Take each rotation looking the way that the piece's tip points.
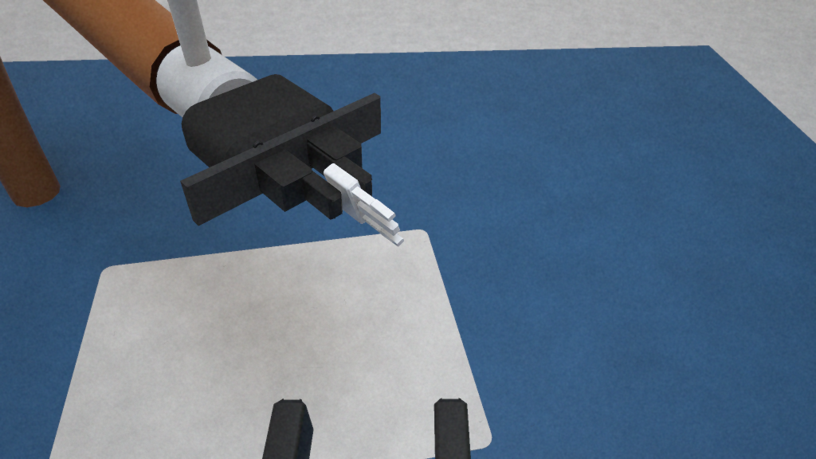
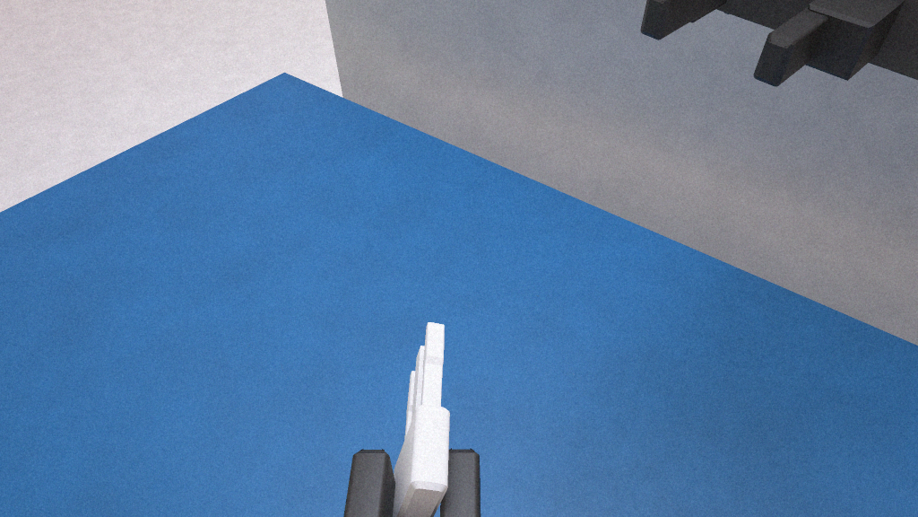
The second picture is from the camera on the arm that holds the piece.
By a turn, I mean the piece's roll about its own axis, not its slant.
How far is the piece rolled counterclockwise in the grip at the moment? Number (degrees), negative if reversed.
-16
